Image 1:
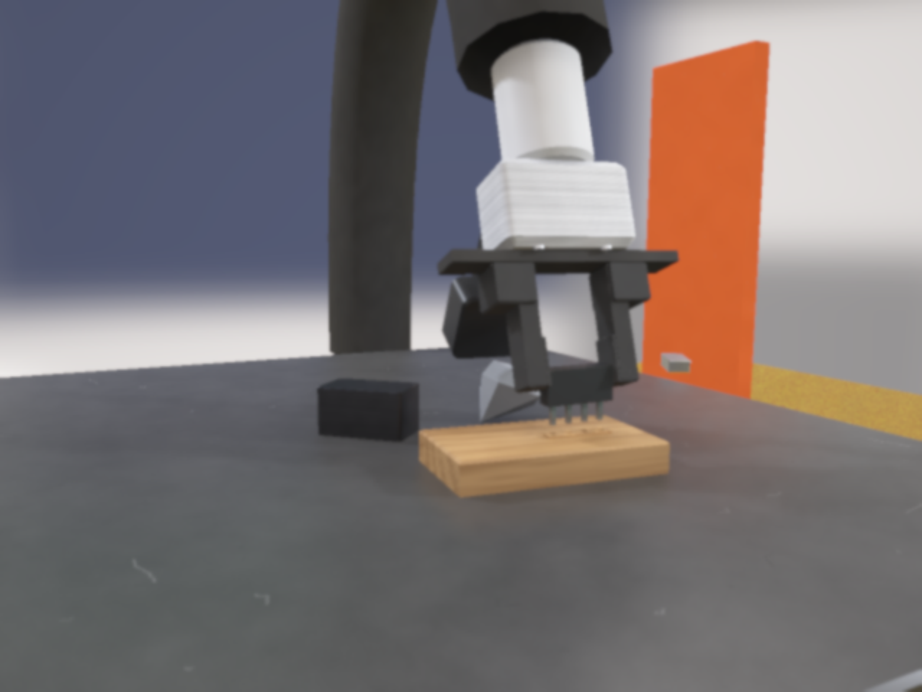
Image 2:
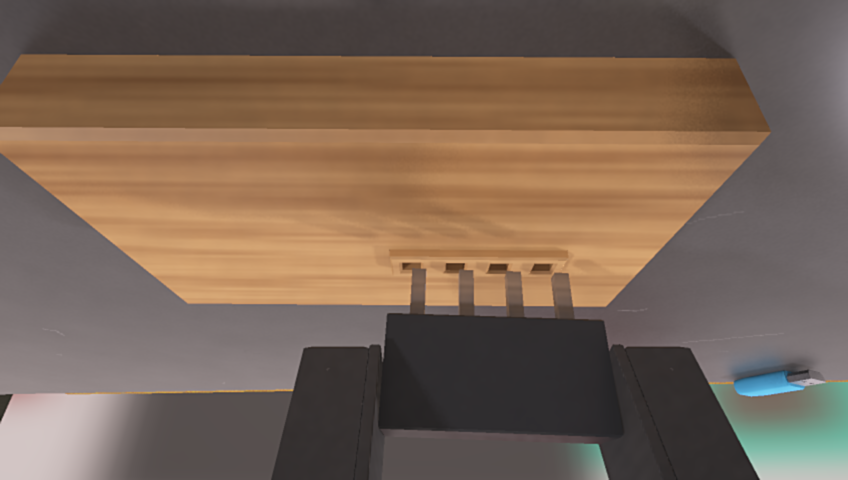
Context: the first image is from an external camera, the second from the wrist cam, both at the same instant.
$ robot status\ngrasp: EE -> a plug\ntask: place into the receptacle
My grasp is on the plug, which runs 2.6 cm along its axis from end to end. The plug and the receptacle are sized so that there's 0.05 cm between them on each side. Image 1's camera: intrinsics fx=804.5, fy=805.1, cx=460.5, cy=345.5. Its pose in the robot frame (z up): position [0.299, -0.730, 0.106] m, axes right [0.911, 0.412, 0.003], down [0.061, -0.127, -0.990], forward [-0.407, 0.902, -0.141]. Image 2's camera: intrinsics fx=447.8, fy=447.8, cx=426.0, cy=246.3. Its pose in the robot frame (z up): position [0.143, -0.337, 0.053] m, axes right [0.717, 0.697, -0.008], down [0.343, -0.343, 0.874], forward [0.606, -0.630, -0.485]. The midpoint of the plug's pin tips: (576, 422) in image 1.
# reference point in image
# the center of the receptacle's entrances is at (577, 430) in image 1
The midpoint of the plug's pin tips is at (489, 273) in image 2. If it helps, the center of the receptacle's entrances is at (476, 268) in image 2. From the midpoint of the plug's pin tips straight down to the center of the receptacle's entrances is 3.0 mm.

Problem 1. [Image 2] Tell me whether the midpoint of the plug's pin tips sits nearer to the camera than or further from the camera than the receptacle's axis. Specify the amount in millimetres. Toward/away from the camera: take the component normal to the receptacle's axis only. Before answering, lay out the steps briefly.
Image 2: leading end at (489, 273), receptacle at (476, 268)
Image 1: leading end at (576, 422), receptacle at (577, 430)
Let g be the gap along the axis, d the offset away from image 2's camera, and s the offset to the right in image 2
s ≈ 2.1 mm
In image 2 it looks 1.0 mm out along the axis: 0.9 g + 0.44 d - 0.01 s = 1.0
In image 1 it looks 4.0 mm out along the axis: 0.97 g - 0.19 d + 0.14 s = 4.0
Solving: g = 3.1 mm, d = -3.9 mm
Final answer: 3.9 mm nearer
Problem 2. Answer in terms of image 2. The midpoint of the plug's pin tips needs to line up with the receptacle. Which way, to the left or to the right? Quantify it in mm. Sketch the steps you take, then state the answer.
Leading end at (489, 273), receptacle at (476, 268)
Gap along the axis ≈ 3.0 mm
Pushed straight in, it lands at (488, 257)
Its miss has a component of 11.9 px to the right
Scale that way ≈ 5.63 px/mm
Offset = 11.9 / 5.63 = 2.1 mm
Final answer: 2.1 mm left
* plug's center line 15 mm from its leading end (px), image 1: (576, 389)
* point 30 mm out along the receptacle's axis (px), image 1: (579, 365)
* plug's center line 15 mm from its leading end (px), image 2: (492, 360)
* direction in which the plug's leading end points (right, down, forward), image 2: [0.03, -0.87, 0.49]
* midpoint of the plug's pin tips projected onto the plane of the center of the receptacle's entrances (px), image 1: (576, 428)
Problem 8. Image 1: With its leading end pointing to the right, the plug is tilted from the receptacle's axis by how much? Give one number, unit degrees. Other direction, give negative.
1
